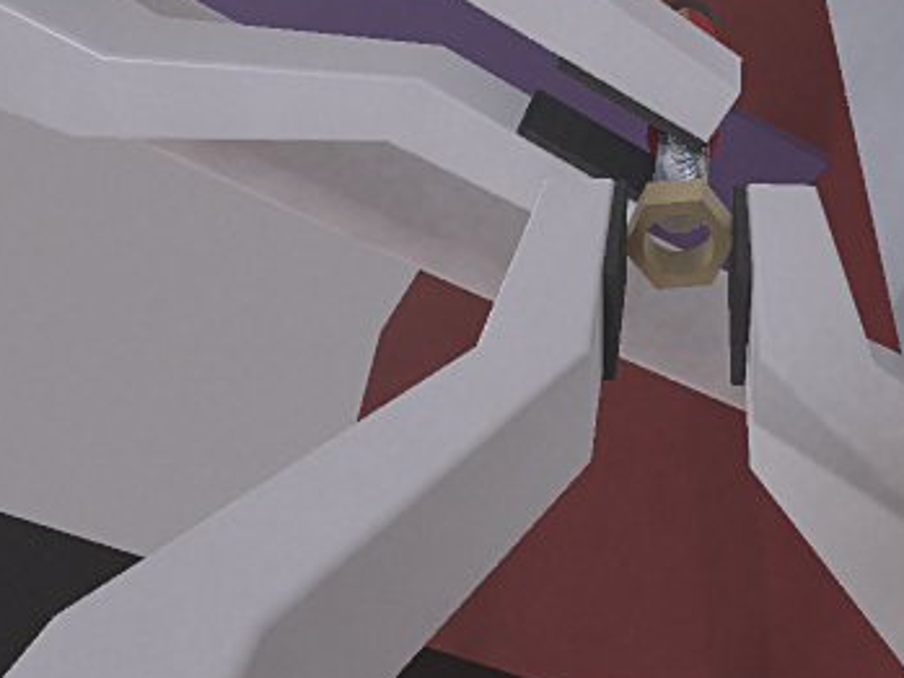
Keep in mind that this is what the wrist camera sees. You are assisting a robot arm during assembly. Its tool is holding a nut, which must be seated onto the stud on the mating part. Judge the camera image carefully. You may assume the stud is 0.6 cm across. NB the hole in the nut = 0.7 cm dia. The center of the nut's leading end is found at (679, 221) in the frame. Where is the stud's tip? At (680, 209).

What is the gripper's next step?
It's lined up and straight, so guide it straight on.
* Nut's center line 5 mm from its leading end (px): (678, 245)
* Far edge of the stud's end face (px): (679, 234)
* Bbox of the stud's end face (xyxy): [652, 184, 708, 234]
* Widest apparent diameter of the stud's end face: 56 px
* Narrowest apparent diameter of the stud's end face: 49 px
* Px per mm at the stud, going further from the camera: 8.6
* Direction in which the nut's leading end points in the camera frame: [0.04, -0.49, 0.87]
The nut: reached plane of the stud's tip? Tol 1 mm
No
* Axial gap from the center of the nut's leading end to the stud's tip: 3 mm
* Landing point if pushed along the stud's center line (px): (680, 209)
